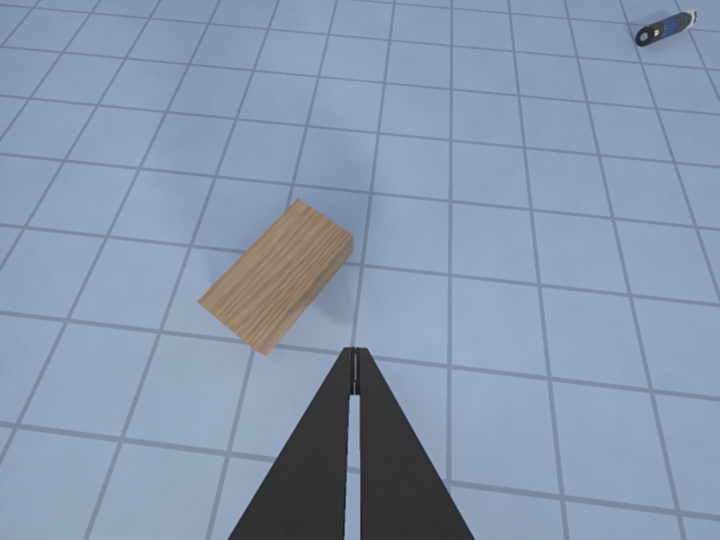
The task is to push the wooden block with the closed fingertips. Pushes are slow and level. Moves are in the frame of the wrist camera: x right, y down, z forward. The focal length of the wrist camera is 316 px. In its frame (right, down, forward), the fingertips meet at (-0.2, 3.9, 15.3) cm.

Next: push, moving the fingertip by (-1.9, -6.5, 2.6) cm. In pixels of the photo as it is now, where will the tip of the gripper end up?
(322, 224)

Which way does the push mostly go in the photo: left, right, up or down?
up

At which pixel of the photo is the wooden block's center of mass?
(283, 274)

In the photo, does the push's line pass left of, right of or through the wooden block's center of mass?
Right of it

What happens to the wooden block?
It slides, and turns counterclockwise by about 30° (seen from above).

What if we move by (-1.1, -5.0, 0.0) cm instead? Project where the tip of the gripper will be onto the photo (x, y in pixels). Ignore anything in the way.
(332, 248)

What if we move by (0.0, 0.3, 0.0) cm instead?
(355, 357)
